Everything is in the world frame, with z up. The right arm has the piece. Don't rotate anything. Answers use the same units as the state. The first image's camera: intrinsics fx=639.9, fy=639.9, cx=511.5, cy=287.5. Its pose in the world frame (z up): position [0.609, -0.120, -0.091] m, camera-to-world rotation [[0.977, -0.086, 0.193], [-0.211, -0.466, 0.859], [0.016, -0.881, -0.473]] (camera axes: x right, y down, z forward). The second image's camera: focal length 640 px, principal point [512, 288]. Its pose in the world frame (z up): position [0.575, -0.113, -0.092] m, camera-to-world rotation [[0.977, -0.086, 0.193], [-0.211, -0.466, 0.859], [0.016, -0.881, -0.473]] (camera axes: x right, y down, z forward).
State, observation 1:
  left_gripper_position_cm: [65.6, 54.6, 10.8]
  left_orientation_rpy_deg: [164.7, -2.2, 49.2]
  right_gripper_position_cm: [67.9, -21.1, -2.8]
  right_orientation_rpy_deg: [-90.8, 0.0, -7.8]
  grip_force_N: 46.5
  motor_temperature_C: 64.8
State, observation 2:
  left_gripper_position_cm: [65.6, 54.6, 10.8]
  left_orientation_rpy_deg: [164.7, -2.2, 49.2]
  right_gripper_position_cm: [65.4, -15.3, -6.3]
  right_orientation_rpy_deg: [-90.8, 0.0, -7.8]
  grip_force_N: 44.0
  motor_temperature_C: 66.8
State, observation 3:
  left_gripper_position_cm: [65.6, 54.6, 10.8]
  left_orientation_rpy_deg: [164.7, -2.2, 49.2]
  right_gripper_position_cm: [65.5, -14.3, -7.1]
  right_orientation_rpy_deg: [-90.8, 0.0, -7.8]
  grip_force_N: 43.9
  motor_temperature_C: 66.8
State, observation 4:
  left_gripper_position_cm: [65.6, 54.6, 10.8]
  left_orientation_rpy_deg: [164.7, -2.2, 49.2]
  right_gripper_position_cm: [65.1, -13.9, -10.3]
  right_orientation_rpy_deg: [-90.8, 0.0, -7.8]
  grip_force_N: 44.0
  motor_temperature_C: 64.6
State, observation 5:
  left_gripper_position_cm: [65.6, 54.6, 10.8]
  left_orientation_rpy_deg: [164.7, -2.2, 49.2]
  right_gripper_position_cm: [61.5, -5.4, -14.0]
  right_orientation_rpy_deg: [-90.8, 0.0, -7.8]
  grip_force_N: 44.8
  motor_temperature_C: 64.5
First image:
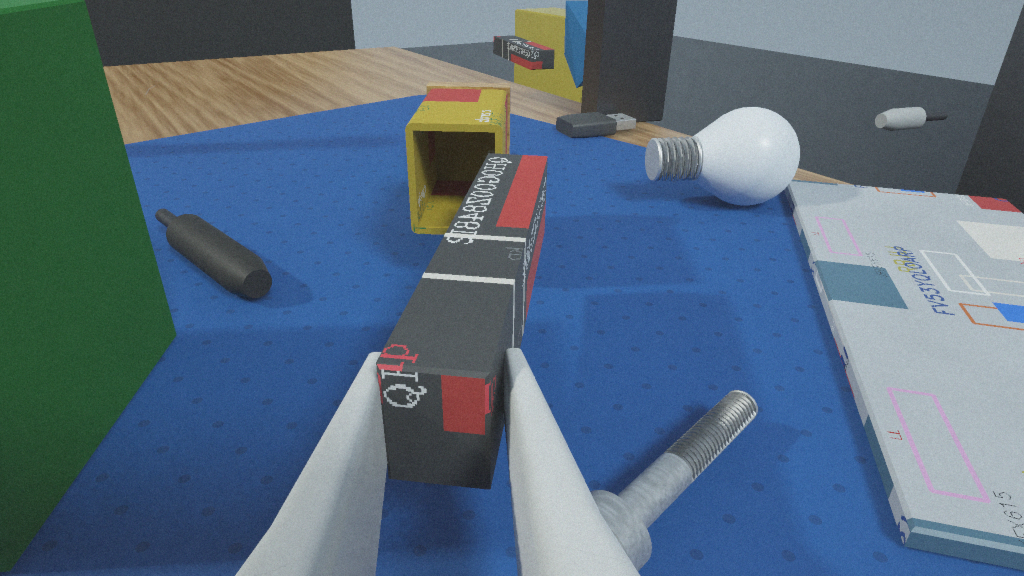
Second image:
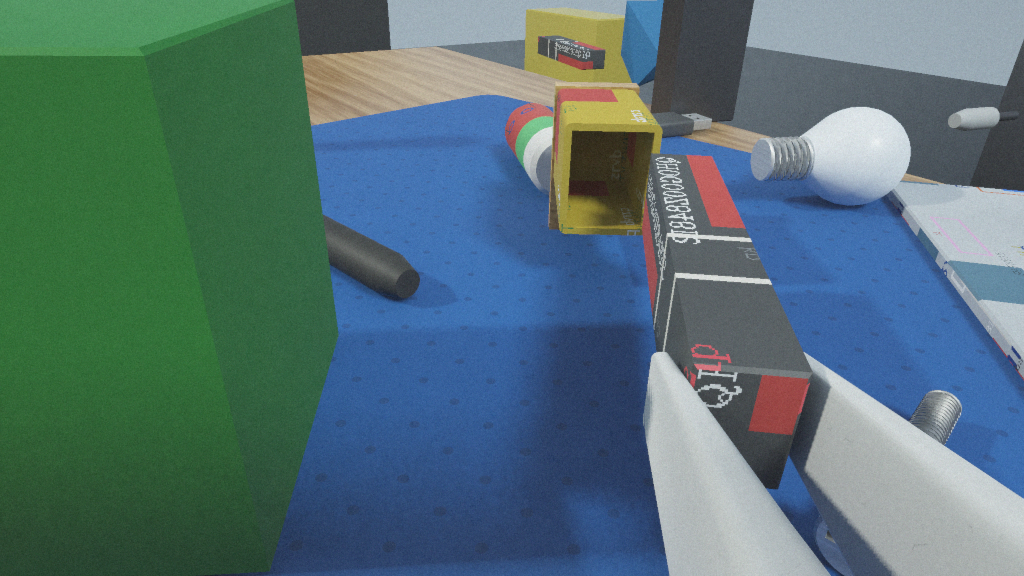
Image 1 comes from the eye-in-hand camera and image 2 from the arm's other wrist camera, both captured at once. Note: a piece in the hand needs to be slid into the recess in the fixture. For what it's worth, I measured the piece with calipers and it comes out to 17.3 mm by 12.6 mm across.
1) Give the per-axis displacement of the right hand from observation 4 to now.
[-3.6, 8.5, -3.7]
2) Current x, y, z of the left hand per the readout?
[65.6, 54.6, 10.8]
